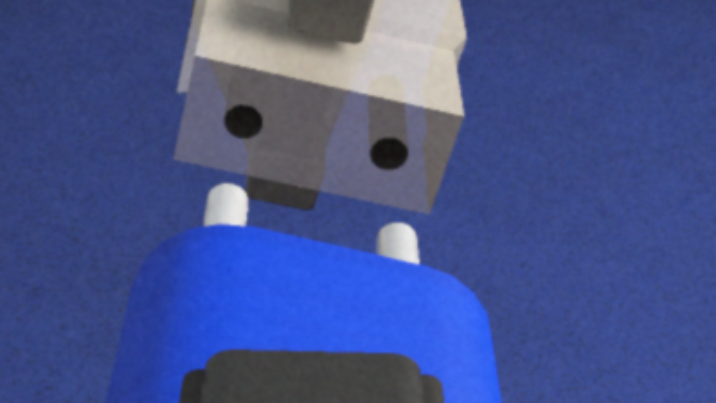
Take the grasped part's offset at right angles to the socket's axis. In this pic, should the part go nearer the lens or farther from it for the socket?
Farther
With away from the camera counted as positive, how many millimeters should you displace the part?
4.4 mm
